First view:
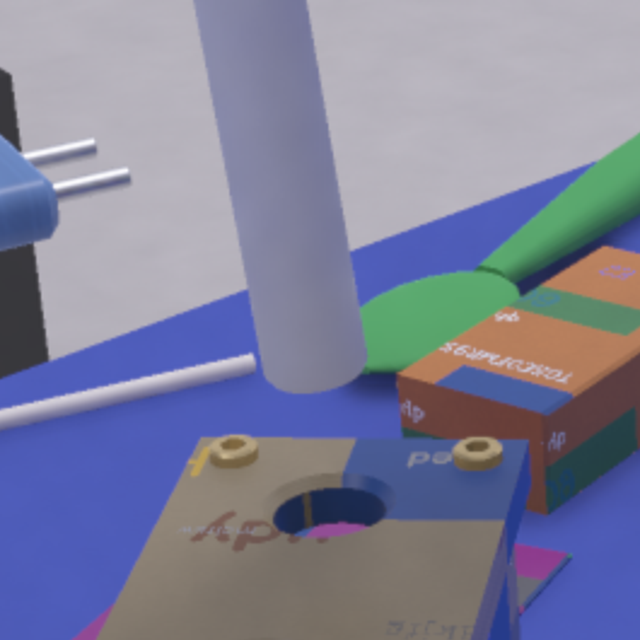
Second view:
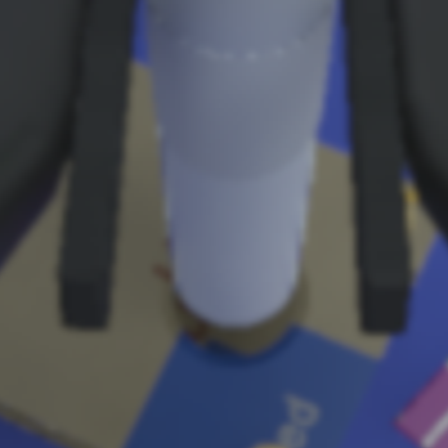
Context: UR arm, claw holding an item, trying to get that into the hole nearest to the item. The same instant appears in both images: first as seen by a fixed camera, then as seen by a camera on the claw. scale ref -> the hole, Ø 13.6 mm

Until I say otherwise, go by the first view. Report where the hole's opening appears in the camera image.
(328, 504)
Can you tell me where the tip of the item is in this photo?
(317, 371)
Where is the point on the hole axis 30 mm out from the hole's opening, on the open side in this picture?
(307, 275)
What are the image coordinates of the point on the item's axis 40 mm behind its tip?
(260, 54)
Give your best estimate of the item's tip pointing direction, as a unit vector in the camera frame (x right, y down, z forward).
[0.10, 0.90, 0.42]
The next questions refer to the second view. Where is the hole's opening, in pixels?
(234, 295)
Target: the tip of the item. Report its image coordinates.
(235, 268)
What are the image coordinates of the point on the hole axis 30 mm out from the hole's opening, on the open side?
(235, 244)
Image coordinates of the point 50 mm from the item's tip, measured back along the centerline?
(237, 101)
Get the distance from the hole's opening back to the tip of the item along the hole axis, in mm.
17.7 mm
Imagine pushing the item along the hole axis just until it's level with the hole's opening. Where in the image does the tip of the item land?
(234, 296)
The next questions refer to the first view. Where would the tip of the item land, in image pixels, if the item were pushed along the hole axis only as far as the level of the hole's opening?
(329, 504)
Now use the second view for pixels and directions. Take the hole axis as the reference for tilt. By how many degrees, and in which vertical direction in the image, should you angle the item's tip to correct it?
4° up
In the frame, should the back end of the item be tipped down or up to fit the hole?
down
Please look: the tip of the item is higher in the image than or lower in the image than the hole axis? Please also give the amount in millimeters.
lower, 0.1 mm
